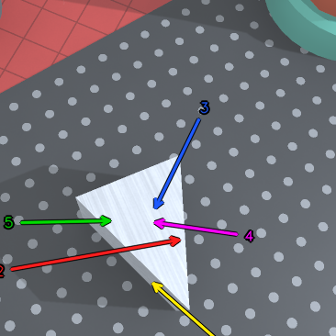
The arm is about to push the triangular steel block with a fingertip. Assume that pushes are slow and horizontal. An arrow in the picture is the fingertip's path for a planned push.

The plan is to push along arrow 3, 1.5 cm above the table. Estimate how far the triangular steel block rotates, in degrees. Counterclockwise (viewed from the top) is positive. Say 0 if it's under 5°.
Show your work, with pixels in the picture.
The push goes from (198, 119) to (155, 207).
In the picture, it goes mostly down.
The center of mass is at (144, 227).
The push's line passes through the center of mass.
Pushing down, through the center of mass, slides it with almost no turn.
Answer: 0
